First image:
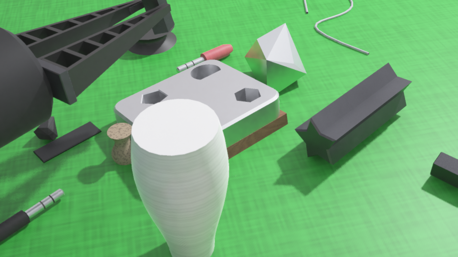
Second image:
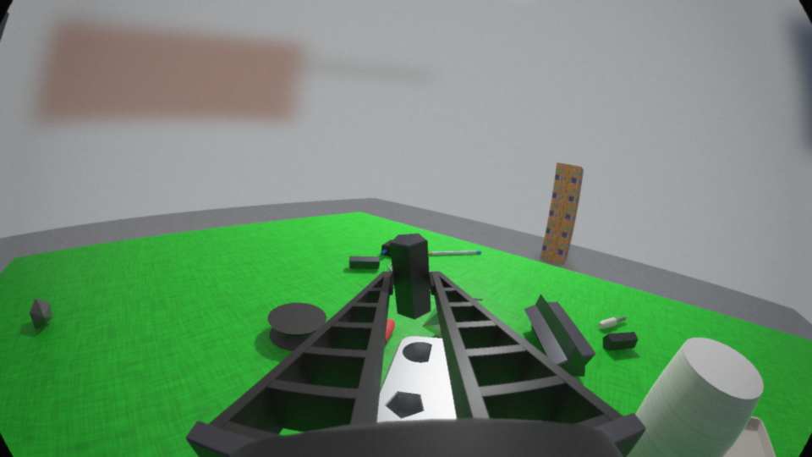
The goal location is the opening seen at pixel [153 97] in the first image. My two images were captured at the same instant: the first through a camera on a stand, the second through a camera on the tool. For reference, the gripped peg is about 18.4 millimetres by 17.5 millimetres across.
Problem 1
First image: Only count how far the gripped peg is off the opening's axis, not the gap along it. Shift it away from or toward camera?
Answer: Toward
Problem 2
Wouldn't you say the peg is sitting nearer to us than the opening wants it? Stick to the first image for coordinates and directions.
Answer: No
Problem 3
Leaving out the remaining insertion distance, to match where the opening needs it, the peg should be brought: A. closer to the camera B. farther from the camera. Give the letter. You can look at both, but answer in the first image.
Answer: A
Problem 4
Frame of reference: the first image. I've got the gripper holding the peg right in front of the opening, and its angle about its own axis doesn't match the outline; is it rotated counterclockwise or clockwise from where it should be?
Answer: It's rotated 12° counterclockwise from where it should be.
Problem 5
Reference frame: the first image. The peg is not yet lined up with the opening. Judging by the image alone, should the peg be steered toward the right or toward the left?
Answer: Toward the left
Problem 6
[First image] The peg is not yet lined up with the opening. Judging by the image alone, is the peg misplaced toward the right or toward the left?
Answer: Toward the right
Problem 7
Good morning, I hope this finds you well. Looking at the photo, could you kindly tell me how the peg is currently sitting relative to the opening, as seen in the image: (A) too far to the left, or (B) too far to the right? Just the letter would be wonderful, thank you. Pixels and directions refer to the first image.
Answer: B
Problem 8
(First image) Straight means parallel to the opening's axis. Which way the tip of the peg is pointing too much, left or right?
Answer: It points too much to the right.
